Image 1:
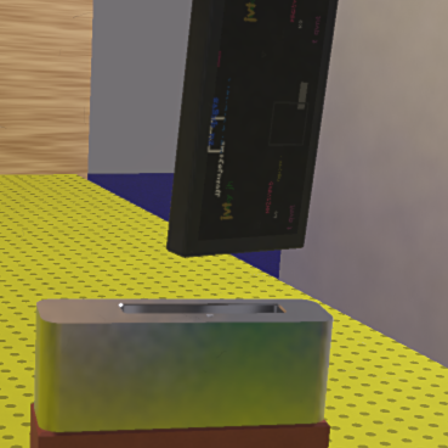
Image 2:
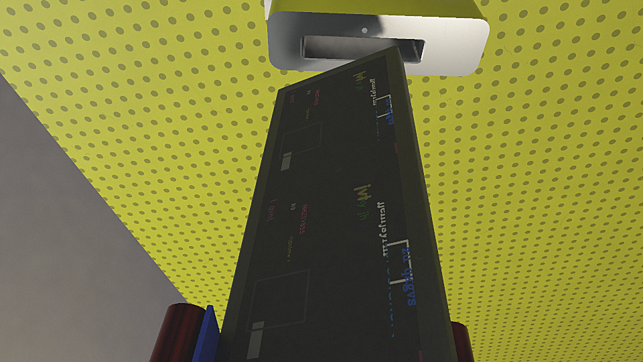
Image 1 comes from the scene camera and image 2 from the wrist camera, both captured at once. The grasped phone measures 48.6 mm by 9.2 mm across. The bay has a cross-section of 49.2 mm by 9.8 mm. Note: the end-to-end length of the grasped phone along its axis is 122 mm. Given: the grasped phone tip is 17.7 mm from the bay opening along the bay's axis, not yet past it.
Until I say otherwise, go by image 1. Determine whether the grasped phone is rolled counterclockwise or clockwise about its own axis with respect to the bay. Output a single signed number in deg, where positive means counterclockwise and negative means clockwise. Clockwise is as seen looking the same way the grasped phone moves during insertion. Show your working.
Across its tip, its midline runs from (175, 254) to (294, 244)
Matched to the bay, that would run from (159, 244) to (311, 254)
So it's rolled about 26° counterclockwise
Final answer: 26
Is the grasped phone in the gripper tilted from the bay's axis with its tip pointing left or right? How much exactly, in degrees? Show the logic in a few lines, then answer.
Tip at (237, 249)
50 mm back along its center line: (258, 81)
If it were straight, that would be at (248, 80)
The difference has a component of 9.2 px right
At about 3.46 px/mm, that's 9.2 / 3.46 = 2.7 mm
Its tail end leans asin(2.7 / 50) = 3° that way, so its tip points left
Final answer: Left, 3 deg
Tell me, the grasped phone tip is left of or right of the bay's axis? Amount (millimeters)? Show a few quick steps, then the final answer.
Tip at (237, 249), bay at (203, 308)
Gap along the axis ≈ 17.7 mm
Pushed straight in, it lands at (233, 305)
Its miss has a component of 29.5 px right
Scale that way ≈ 3.3 px/mm
Offset = 29.5 / 3.3 = 8.9 mm
Final answer: Right, 8.9 mm
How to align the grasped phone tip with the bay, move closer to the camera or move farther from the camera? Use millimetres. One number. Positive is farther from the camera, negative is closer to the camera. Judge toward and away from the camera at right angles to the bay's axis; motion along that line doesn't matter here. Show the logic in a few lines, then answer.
Image 1: tip at (237, 249), bay at (203, 308)
Image 2: tip at (338, 77), bay at (362, 49)
Let g be the gap along the axis, d the offset away from image 1's camera, and s the offset to the right in image 1
s ≈ 8.9 mm
In image 1 it looks 18.3 mm out along the axis: 0.96 g + 0.27 d = 18.3
In image 2 it looks 8.6 mm out along the axis: 0.47 g + 0.78 d - 0.4 s = 8.6
Solving: g = 17.7 mm, d = 4.9 mm
Final answer: -4.9
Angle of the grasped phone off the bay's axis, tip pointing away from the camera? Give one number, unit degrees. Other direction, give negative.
1
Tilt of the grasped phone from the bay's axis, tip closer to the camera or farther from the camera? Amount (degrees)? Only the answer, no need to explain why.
Farther, 1 deg
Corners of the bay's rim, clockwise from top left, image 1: (119, 303), (277, 303), (286, 312), (124, 313)
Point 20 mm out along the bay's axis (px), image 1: (207, 243)
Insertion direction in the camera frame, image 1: [-0.08, 0.96, 0.28]
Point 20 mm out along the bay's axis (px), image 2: (365, 75)
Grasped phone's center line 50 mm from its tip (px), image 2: (334, 165)
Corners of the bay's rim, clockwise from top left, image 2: (301, 35), (425, 40), (420, 62), (301, 58)
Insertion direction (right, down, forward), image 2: [0.00, -0.71, 0.71]
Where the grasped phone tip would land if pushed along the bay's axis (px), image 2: (337, 54)
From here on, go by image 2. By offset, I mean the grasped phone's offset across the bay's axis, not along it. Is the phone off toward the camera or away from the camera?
away from the camera
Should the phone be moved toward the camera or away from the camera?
toward the camera
